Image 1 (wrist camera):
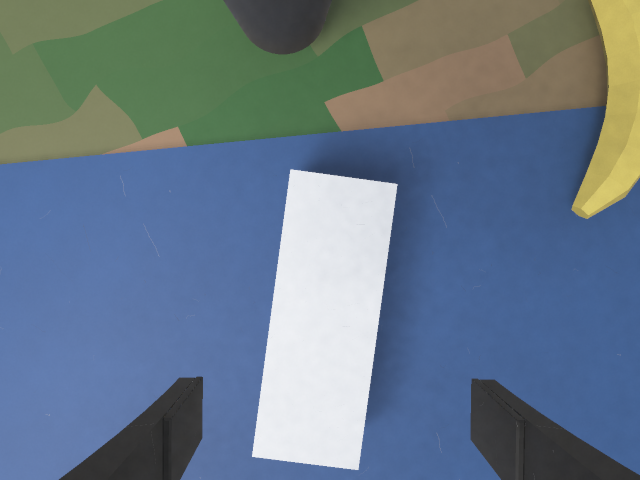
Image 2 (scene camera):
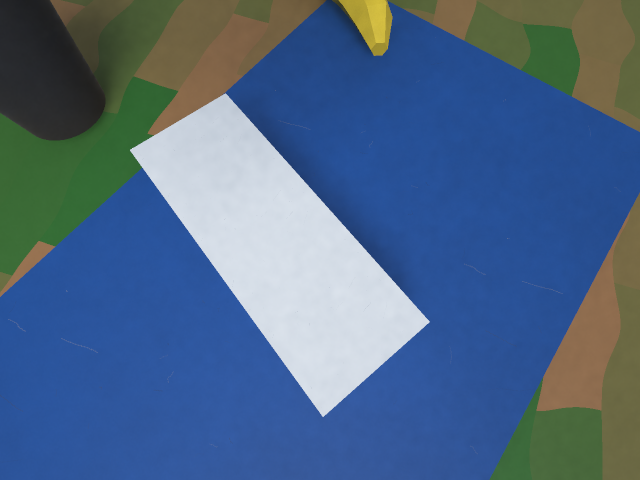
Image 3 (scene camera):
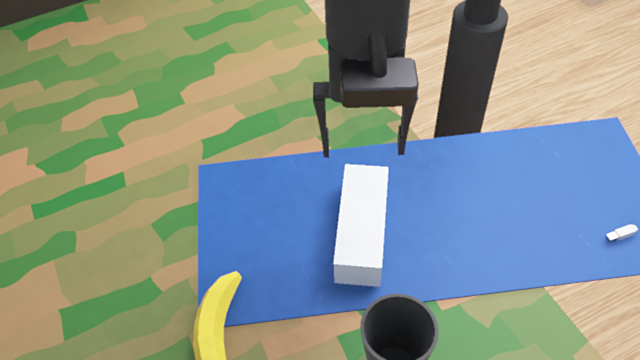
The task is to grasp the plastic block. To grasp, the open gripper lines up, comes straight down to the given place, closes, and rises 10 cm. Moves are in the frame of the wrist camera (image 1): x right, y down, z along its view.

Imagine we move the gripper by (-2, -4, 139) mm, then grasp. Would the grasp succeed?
Yes.
